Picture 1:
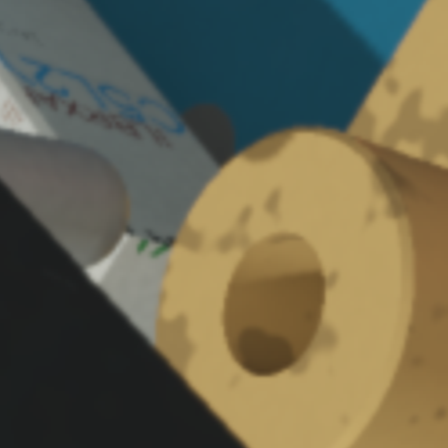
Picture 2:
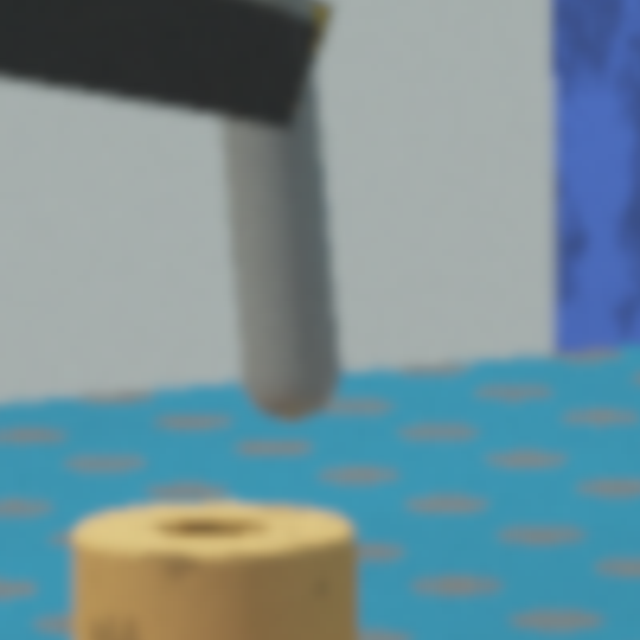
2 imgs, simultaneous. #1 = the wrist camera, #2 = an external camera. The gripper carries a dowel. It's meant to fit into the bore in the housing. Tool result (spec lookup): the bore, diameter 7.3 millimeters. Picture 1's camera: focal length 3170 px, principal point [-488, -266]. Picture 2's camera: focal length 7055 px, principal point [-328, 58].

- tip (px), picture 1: [113, 217]
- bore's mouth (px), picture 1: [273, 303]
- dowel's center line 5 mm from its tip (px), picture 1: [34, 201]
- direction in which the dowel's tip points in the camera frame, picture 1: [0.86, 0.23, 0.46]
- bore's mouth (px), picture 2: [213, 527]
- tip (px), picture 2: [295, 420]
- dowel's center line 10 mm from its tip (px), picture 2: [282, 264]
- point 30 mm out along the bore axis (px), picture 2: [206, 61]
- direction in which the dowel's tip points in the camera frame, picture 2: [0.09, 1.00, 0.05]
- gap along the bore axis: 7 mm
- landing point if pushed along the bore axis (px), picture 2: [297, 526]
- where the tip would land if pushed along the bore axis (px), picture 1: [219, 250]

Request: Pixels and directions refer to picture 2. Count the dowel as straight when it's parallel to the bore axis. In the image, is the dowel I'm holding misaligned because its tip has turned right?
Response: Yes

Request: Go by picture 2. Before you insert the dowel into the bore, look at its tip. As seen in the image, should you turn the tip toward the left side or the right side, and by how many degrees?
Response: The left side, 4 degrees

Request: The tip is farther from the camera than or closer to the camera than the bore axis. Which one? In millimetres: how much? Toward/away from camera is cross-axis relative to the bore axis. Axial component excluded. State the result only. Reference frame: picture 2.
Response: 0 mm

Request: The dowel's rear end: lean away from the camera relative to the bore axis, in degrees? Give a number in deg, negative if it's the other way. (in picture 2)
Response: 3

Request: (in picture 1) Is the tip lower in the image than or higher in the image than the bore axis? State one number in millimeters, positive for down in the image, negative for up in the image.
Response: -2

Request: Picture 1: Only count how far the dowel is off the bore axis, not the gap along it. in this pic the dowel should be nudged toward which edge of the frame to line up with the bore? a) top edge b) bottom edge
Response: b
